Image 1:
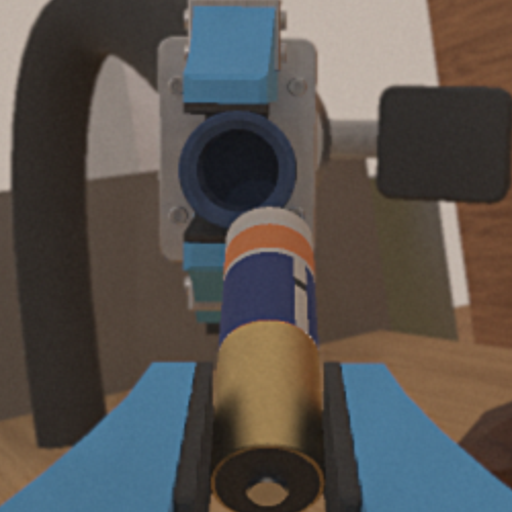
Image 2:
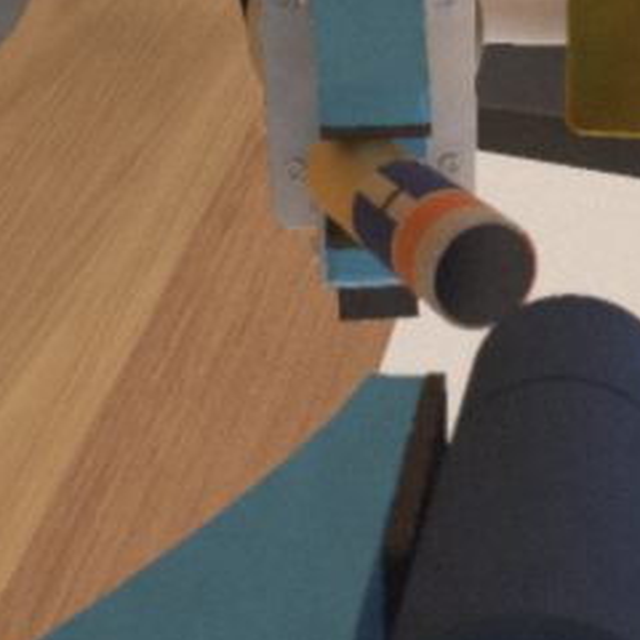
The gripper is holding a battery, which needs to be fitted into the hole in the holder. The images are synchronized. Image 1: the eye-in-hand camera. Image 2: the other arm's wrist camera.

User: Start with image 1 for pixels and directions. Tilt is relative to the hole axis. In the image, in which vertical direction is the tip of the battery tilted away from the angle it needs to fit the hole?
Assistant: Up

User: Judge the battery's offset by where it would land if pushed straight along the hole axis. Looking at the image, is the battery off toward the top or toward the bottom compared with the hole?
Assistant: It's off toward the bottom of the image.

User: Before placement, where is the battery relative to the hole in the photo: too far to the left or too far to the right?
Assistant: It's too far to the right.
